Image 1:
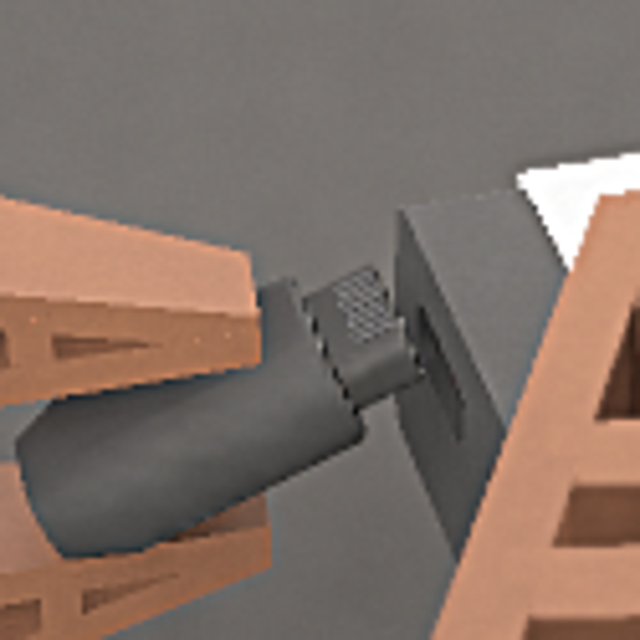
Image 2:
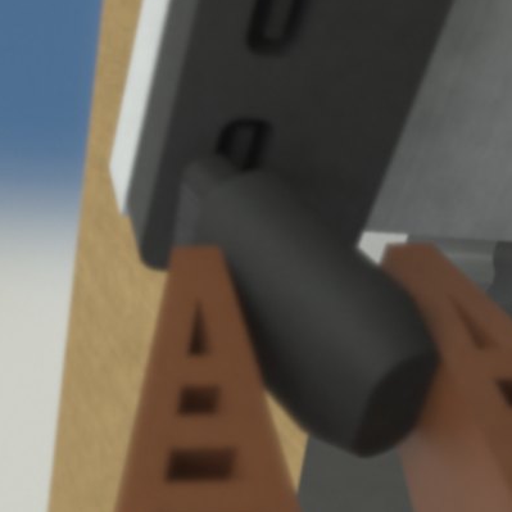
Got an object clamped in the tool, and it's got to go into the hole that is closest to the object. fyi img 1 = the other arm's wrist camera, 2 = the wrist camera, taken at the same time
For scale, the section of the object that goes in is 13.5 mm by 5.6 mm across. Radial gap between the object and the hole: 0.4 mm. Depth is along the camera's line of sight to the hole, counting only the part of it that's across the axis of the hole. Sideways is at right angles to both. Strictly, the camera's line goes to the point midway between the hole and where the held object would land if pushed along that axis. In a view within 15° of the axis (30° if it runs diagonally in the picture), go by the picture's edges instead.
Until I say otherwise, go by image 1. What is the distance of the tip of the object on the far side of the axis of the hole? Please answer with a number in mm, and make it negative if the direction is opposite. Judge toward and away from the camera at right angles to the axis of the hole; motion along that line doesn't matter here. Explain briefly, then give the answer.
Image 1: tip at [399, 318], hole at [439, 371]
Image 2: tip at [197, 207], hole at [235, 174]
Let g be the gap along the axis, d the offset away from image 1's camera, and s the offset downward in image 1
s ≈ -5.1 mm
In image 1 it looks 2.6 mm out along the axis: 0.97 g + 0.23 d = 2.6
In image 2 it looks 1.8 mm out along the axis: 0.57 g + 0.81 d - 0.14 s = 1.8
Solving: g = 2.8 mm, d = -0.7 mm
Final answer: -0.7
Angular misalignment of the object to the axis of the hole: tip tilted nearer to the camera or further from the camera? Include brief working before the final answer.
If it were straight, the object would be seen about 78° from end-on
It's seen about 92° from end-on
Its rear end leans 92 - 78 = 14° further from the camera, so its tip points nearer to the camera
Final answer: nearer
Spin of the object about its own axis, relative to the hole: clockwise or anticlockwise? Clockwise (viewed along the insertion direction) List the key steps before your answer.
Across its tip, its midline runs from [386, 295] to [411, 342]
Matched to the hole, that would run from [387, 297] to [410, 340]
So it's rolled about 6° anticlockwise
Final answer: anticlockwise
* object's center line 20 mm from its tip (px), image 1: [190, 423]
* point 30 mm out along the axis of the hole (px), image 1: [93, 434]
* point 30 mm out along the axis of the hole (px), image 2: [302, 348]
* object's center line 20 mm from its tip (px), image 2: [303, 313]
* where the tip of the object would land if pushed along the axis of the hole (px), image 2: [192, 193]
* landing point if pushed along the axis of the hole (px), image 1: [430, 313]
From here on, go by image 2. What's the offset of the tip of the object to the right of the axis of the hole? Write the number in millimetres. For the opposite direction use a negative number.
-5.1
